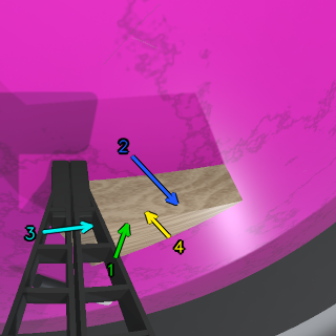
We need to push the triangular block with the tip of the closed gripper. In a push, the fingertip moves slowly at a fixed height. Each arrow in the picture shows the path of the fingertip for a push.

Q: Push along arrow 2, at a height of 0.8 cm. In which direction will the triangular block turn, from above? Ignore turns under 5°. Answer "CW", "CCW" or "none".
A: CW
